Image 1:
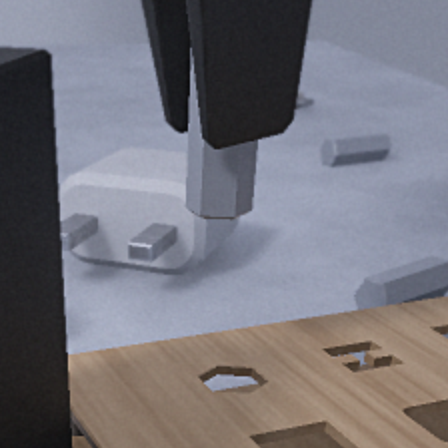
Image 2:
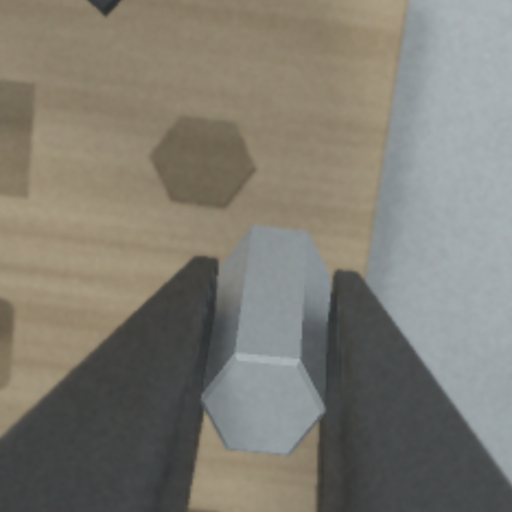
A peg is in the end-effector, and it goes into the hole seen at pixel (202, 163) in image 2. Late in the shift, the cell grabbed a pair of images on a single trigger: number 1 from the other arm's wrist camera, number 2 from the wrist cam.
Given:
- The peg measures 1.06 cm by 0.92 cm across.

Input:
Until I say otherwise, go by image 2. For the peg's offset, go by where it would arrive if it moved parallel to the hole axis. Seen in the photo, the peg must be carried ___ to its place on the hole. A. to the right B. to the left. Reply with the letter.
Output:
B
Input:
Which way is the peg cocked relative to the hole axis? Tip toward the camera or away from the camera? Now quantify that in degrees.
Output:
0°
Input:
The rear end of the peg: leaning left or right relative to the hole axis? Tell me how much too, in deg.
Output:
0°
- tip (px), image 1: (218, 211)
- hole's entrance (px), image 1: (233, 378)
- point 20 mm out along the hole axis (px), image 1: (243, 256)
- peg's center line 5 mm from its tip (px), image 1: (220, 177)
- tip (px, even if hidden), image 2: (276, 269)
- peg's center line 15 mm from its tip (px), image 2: (268, 343)
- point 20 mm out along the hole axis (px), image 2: (185, 239)
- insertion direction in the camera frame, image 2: [0.03, -0.39, 0.92]
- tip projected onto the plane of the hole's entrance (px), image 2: (285, 173)
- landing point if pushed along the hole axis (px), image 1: (209, 357)
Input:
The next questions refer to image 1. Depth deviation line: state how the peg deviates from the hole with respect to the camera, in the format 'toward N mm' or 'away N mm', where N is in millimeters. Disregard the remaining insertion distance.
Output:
away 8 mm
